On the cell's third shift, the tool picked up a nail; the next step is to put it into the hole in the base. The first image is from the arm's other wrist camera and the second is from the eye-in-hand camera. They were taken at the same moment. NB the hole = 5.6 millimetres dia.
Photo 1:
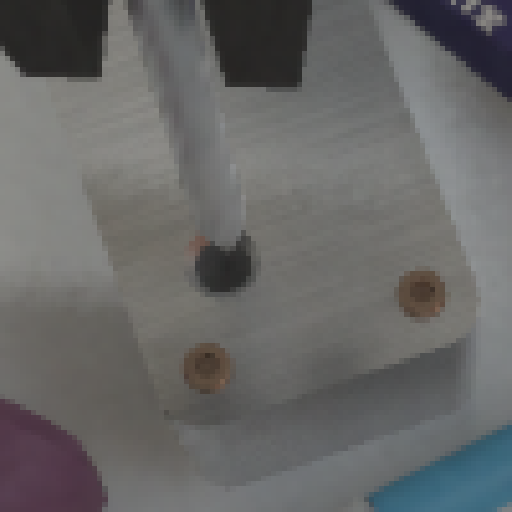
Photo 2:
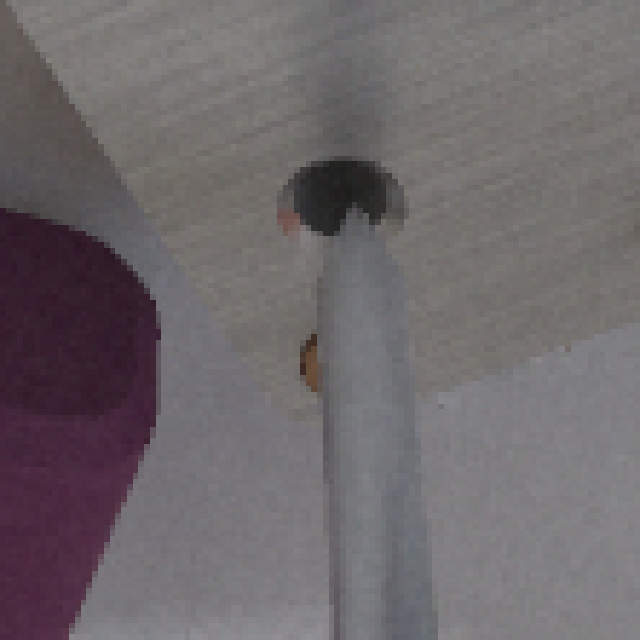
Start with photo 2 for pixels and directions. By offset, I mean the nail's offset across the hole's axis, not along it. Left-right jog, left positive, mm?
1 mm
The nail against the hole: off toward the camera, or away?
toward the camera
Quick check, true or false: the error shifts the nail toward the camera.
True
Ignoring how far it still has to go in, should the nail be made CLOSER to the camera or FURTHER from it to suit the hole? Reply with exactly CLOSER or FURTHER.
FURTHER
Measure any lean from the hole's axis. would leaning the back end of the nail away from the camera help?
yes
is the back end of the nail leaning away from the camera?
no
